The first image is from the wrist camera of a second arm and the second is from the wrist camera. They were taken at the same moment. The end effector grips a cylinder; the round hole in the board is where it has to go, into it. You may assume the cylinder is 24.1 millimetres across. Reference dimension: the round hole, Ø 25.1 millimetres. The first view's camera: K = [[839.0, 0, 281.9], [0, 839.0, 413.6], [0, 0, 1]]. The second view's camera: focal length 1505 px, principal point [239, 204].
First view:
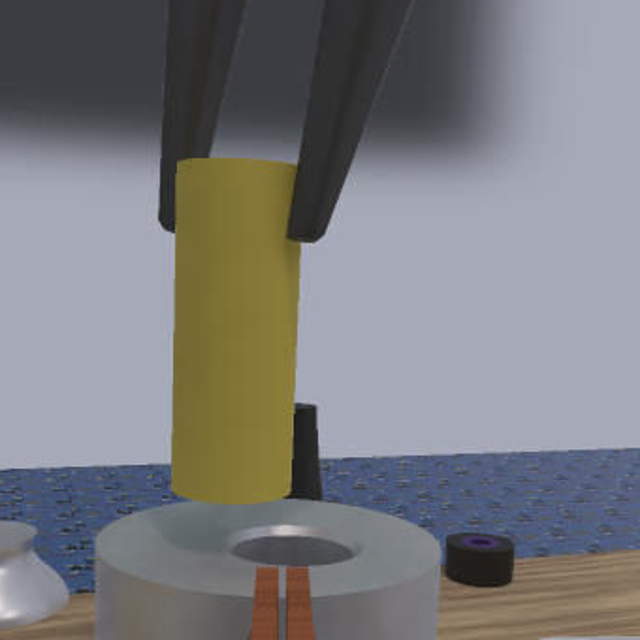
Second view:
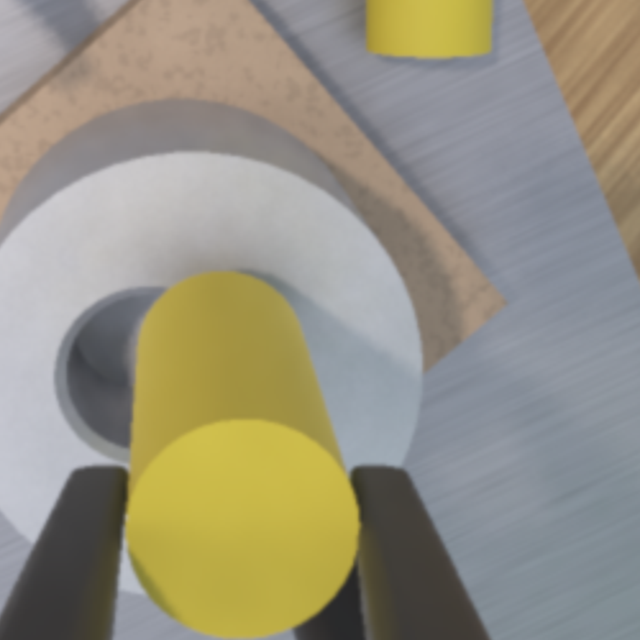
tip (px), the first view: [231, 488]
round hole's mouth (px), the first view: [292, 544]
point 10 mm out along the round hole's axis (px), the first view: [293, 496]
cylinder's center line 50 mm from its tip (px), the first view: [238, 235]
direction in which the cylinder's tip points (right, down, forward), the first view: [-0.04, 0.99, 0.16]
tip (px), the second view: [221, 352]
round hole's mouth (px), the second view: [148, 377]
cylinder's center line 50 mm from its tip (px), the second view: [237, 484]
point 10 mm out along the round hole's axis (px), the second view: [149, 399]
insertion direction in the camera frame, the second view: [-0.07, -0.21, 0.97]
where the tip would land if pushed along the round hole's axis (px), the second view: [216, 329]
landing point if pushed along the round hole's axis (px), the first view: [230, 543]

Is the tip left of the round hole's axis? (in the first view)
yes

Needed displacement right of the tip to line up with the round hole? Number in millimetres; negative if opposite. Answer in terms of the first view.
13

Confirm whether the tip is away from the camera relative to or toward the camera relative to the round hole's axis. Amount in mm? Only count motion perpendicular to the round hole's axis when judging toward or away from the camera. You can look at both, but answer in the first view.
0 mm

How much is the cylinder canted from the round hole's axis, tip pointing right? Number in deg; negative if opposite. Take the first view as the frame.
-1

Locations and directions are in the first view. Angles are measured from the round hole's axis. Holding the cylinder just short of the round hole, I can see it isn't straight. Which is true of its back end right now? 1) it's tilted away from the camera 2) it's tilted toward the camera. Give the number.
2

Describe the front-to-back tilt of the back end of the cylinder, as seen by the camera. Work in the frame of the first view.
Leaning toward the camera

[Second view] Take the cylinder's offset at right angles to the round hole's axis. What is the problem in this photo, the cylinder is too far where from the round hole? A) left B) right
B

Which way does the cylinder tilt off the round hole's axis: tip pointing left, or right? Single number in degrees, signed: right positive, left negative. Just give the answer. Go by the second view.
1

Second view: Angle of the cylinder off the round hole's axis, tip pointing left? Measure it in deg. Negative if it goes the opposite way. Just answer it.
-1
